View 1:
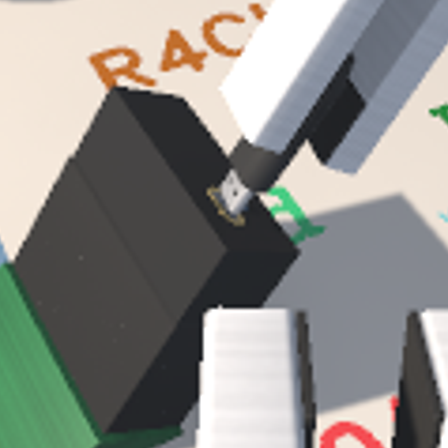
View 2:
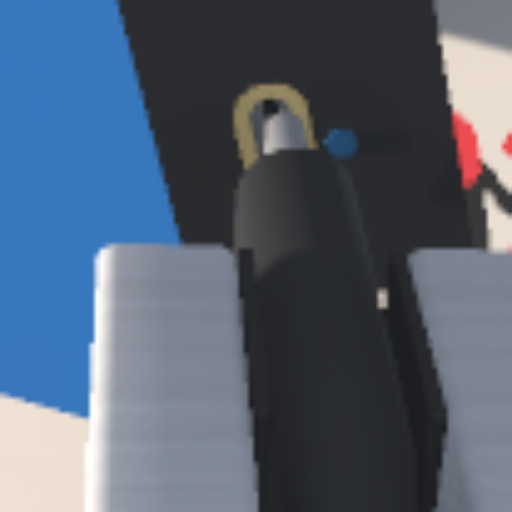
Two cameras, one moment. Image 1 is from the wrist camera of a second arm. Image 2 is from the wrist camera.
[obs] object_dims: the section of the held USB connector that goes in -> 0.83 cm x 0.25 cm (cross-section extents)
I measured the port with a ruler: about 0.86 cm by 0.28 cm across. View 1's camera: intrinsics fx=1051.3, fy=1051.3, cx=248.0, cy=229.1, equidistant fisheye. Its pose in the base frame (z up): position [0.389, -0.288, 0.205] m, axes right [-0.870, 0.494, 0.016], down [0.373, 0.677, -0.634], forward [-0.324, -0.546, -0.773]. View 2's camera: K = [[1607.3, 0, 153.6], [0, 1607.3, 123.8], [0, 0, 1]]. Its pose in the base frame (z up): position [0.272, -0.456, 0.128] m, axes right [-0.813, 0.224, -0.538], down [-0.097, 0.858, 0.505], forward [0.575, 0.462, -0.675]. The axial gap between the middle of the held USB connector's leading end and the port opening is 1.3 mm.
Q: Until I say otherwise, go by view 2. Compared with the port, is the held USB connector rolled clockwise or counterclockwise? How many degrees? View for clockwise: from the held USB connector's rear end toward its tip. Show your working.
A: Across its tip, its midline runs from [262, 163] to [300, 164]
Matched to the port, that would run from [263, 167] to [300, 160]
So it's rolled about 14° clockwise
Answer: 14 degrees clockwise
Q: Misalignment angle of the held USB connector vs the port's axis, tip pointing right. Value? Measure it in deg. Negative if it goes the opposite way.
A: 0
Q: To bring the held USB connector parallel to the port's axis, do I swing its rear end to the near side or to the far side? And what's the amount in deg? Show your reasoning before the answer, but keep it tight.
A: If it were straight, the held USB connector would be seen about 30° from end-on
It's seen about 32° from end-on
Its rear end leans 32 - 30 = 2° to the far side, so its tip points to the near side
Answer: 2 degrees to the near side
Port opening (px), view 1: [225, 205]
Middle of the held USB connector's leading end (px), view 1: [229, 200]
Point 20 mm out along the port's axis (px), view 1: [278, 124]
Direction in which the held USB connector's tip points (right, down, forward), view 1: [-0.52, 0.71, 0.48]
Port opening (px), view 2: [279, 154]
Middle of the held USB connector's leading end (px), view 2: [281, 164]
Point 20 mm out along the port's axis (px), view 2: [305, 329]
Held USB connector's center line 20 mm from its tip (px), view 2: [312, 355]
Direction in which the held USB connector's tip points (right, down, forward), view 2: [-0.02, -0.51, 0.86]
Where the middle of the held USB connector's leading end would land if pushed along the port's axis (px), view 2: [280, 154]
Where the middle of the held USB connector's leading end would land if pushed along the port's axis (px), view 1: [226, 205]
